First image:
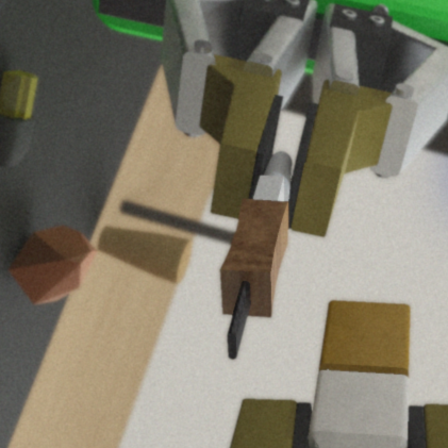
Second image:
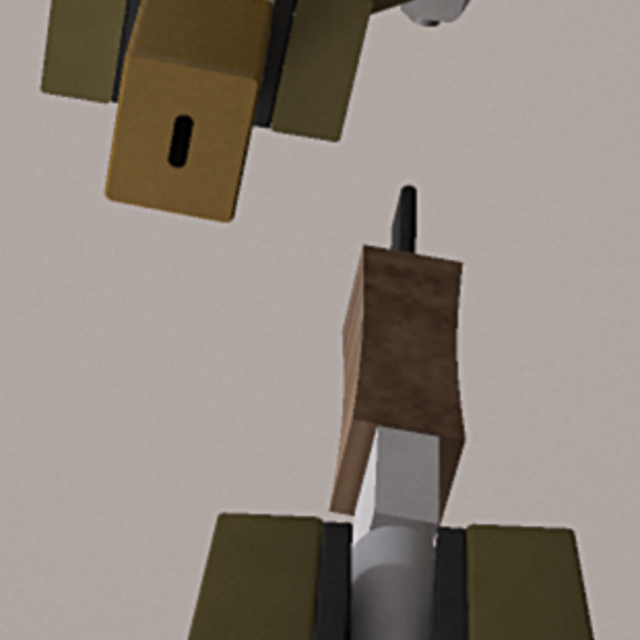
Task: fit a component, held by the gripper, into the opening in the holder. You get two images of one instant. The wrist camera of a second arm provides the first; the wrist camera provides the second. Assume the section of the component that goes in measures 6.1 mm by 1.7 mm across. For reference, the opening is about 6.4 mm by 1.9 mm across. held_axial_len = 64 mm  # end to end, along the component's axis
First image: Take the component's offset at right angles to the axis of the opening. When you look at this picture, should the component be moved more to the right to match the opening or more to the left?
right
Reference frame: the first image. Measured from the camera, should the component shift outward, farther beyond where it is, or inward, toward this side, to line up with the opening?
Inward
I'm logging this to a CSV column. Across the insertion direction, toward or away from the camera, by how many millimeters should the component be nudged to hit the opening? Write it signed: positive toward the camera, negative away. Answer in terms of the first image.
6.2
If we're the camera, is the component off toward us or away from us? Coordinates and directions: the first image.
away from us
